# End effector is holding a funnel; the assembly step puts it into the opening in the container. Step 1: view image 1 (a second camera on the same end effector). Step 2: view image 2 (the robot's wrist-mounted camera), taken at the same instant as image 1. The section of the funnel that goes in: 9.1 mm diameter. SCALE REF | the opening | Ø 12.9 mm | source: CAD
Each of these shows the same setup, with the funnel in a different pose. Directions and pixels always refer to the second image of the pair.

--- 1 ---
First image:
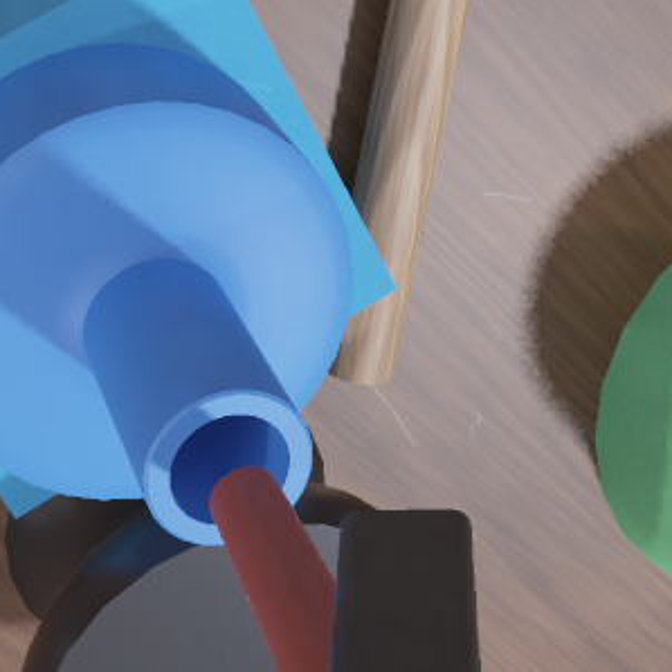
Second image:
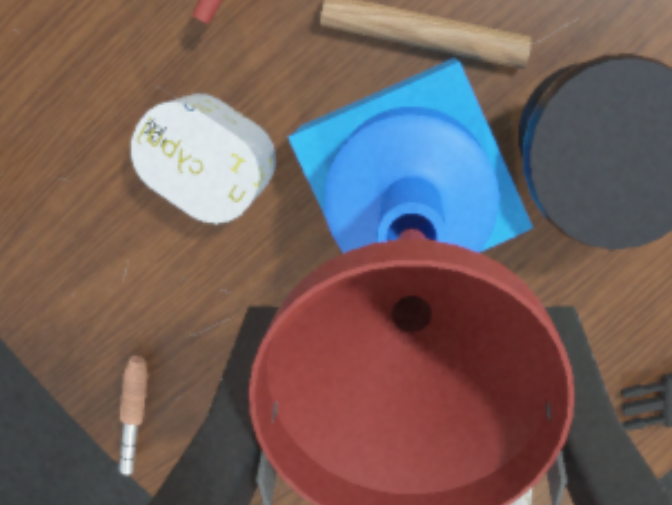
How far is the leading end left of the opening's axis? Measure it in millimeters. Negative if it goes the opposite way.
0.0
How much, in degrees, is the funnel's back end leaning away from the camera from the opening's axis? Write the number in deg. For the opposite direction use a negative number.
0

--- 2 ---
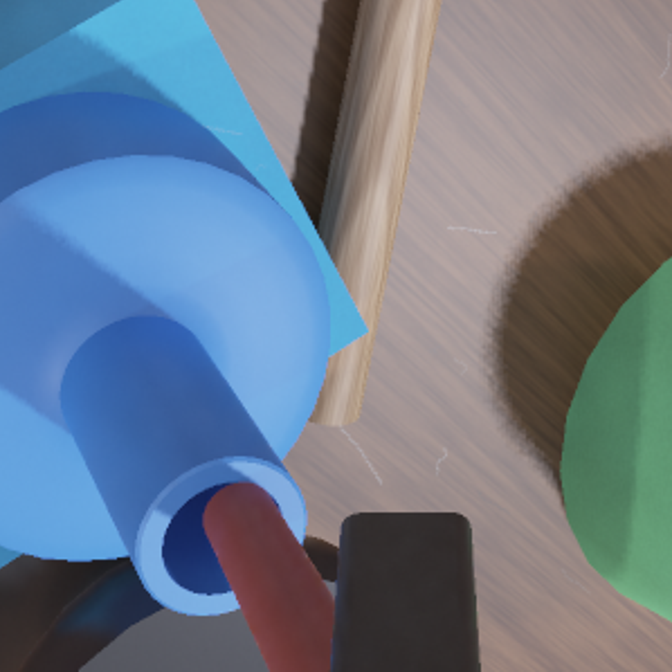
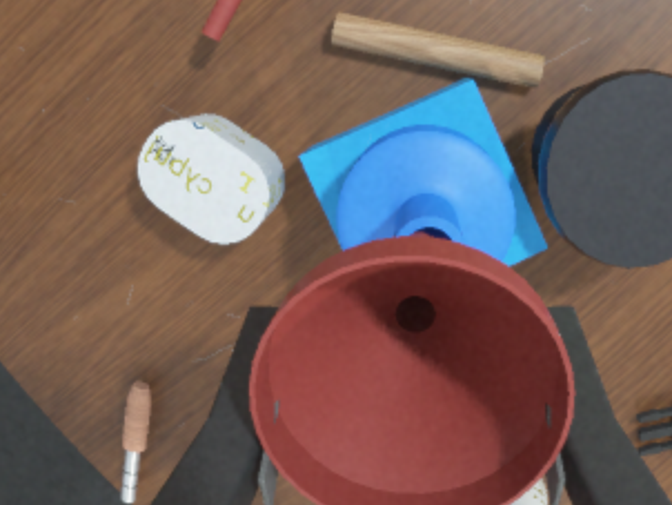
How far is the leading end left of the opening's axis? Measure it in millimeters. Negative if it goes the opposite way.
2.6
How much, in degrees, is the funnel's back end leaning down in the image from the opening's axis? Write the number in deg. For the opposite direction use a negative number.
2
